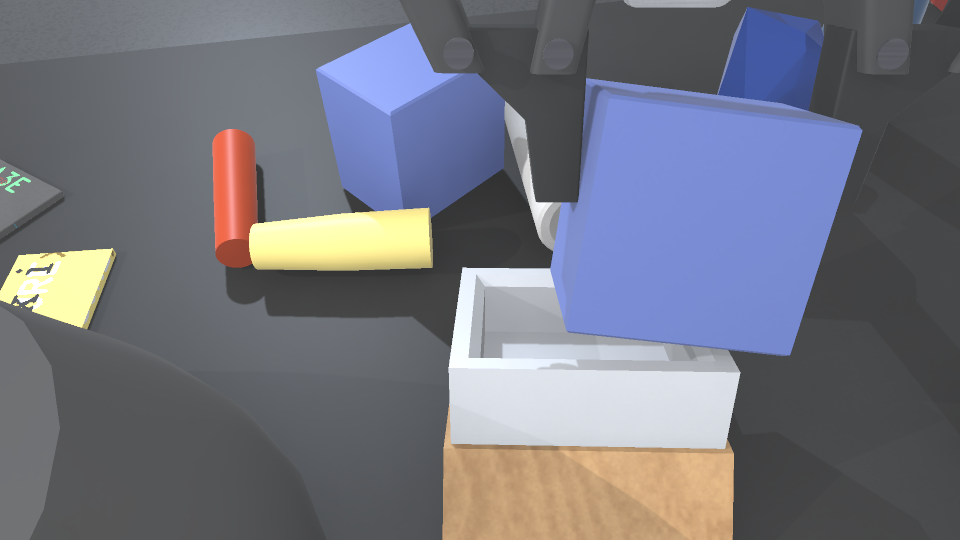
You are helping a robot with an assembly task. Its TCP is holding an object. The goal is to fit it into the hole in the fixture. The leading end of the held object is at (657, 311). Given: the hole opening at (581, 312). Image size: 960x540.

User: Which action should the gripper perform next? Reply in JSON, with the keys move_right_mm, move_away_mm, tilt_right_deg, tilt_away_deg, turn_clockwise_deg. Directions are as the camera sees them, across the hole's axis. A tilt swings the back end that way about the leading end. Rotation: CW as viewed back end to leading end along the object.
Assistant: {"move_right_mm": -14.3, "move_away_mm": 2.6, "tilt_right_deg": -6, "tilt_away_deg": -6, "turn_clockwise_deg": 2}
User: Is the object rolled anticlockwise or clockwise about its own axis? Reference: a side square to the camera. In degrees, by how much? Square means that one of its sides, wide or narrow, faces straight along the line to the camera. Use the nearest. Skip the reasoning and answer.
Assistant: 19° anticlockwise
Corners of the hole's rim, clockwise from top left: (484, 278), (665, 280), (701, 355), (480, 351)
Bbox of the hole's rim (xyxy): [480, 278, 701, 355]
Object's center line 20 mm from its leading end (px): (681, 209)
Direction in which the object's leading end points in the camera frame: [-0.12, 0.93, 0.35]
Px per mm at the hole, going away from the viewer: 2.5
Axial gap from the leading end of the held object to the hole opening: 4 mm
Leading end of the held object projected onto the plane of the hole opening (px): (655, 327)
